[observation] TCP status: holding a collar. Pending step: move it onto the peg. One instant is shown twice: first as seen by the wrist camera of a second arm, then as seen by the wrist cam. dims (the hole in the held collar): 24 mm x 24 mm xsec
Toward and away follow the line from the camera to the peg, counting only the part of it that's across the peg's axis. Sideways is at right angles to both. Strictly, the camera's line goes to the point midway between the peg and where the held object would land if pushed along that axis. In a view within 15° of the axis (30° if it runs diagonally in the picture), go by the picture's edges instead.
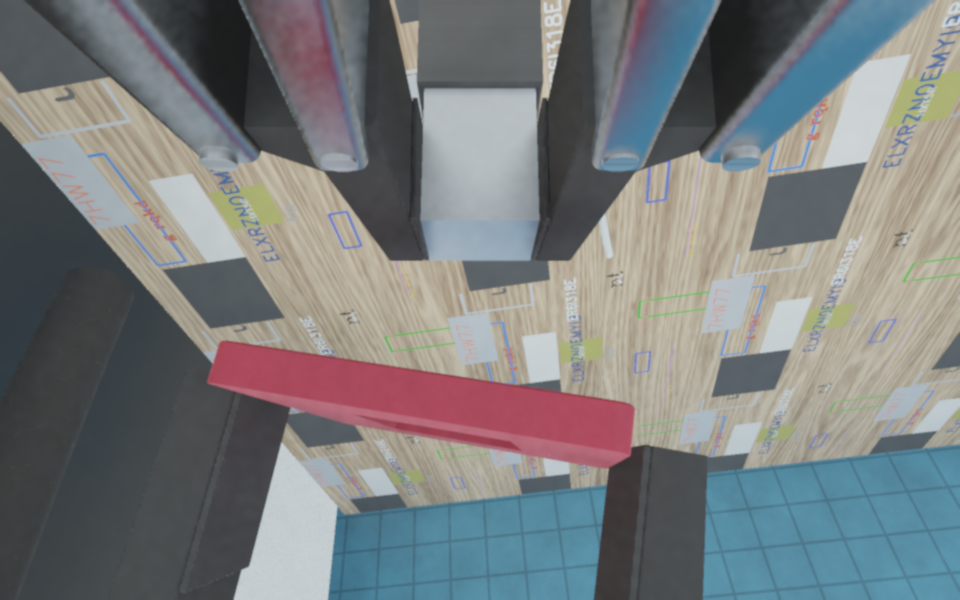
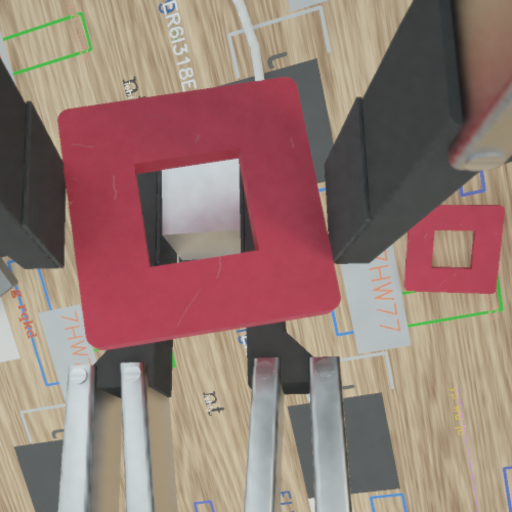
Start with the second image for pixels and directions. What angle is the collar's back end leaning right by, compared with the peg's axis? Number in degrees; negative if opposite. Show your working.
Leading end at [195, 215]
10 mm back along its center line: [195, 199]
If it were straight, that would be at [187, 199]
The difference has a component of 7.4 px right
At about 4.7 px/mm, that's 7.4 / 4.7 = 1.6 mm
Its back end leans asin(1.6 / 10) = 9° that way, so its leading end points left
Answer: 9
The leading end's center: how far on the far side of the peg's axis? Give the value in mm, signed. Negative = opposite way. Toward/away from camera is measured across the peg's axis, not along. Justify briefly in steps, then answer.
The second image: leading end at [195, 215], peg at [200, 194]
The first image: leading end at [451, 399], peg at [479, 242]
Let g be the gap along the axis, d the offset away from the second image's camera, and s the offset to the right in the second image
s ≈ -3.5 mm
In the second image it looks -3.7 mm out along the axis: 0.39 g + 0.92 d + 0.02 s = -3.7
In the first image it looks 26.0 mm out along the axis: 0.93 g + 0.33 d + 0.15 s = 26.0
Solving: g = 35.2 mm, d = -18.9 mm
Answer: -18.9
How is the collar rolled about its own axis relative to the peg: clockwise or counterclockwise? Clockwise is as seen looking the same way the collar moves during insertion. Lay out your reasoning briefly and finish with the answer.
Across its leading end, its midline runs from [76, 233] to [313, 196]
Matched to the peg, that would run from [75, 216] to [315, 213]
So it's rolled about 8° counterclockwise
Answer: Counterclockwise
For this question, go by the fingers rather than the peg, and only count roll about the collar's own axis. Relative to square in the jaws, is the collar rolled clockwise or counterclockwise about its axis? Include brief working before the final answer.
Across its leading end, its midline runs from [76, 233] to [313, 196]
Square in the fingers, that would run from [75, 216] to [315, 213]
So it's rolled about 8° counterclockwise
Answer: Counterclockwise
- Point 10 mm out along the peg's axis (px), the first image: [479, 287]
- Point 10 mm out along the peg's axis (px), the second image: [194, 181]
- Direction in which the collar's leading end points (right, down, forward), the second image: [-0.01, 0.18, 0.98]
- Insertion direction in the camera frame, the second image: [0.17, 0.18, 0.97]
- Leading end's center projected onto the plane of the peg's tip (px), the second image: [218, 255]
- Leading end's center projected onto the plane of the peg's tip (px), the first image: [454, 205]
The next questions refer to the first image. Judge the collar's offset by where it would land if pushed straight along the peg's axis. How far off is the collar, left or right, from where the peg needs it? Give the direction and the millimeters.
5.1 mm left
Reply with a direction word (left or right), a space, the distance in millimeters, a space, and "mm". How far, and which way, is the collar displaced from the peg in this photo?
left 5.1 mm
